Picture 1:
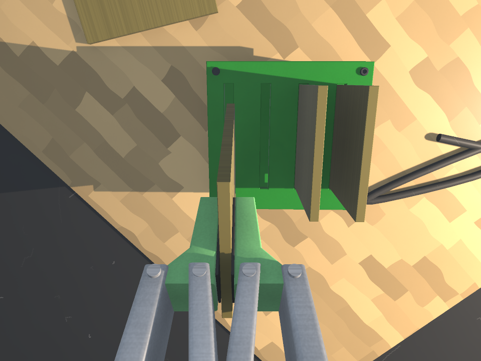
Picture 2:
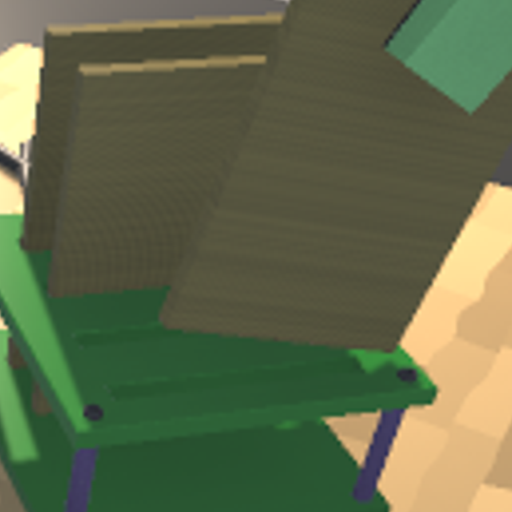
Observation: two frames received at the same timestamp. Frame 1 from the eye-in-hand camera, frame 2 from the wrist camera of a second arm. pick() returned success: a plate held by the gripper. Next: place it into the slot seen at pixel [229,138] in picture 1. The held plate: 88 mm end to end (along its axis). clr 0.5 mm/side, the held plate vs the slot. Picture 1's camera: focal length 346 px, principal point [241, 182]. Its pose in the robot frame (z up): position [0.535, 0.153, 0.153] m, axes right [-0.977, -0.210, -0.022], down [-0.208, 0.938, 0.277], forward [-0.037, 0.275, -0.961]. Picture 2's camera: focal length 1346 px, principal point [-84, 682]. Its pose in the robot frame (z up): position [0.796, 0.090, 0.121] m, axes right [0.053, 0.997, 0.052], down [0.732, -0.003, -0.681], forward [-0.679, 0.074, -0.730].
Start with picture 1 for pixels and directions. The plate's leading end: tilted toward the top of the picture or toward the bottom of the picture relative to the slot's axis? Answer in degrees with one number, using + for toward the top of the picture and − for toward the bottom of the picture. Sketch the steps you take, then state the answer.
Leading end at [231, 155]
50 mm back along its center line: [228, 201]
If it were straight, that would be at [226, 179]
The difference has a component of 23.2 px toward the bottom of the picture
At about 2.13 px/mm, that's 23.2 / 2.13 = 10.9 mm
Its back end leans asin(10.9 / 50) = 13° that way, so its leading end points toward the top of the picture
Final answer: 13

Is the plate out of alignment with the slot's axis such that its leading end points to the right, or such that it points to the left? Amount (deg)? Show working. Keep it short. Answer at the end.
Leading end at [231, 155]
50 mm back along its center line: [228, 201]
If it were straight, that would be at [226, 179]
The difference has a component of 2.4 px to the right
At about 2.23 px/mm, that's 2.4 / 2.23 = 1.1 mm
Its back end leans asin(1.1 / 50) = 1° that way, so its leading end points to the left
Final answer: Left, 1°

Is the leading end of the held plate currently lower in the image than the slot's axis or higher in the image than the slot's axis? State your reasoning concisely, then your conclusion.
Leading end at [231, 155], slot at [229, 138]
Gap along the axis ≈ 8.4 mm
Pushed straight in, it lands at [232, 153]
Its miss has a component of 14.6 px toward the bottom of the picture
Scale that way ≈ 1.65 px/mm
Offset = 14.6 / 1.65 = 8.8 mm
Final answer: Lower
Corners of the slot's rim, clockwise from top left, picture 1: [224, 83], [233, 83], [233, 188], [225, 188]
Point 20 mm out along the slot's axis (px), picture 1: [226, 144]
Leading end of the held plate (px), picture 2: [279, 336]
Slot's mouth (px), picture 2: [238, 377]
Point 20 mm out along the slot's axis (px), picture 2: [259, 299]
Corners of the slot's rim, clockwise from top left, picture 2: [106, 385], [356, 356], [366, 369], [114, 399]
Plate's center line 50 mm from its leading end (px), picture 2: [385, 118]
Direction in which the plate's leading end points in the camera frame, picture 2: [-0.25, 0.71, 0.65]
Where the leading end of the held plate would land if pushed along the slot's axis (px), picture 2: [270, 368]

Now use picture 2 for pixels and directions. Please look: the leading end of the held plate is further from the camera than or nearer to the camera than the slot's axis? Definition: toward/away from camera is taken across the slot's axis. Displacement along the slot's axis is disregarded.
Further
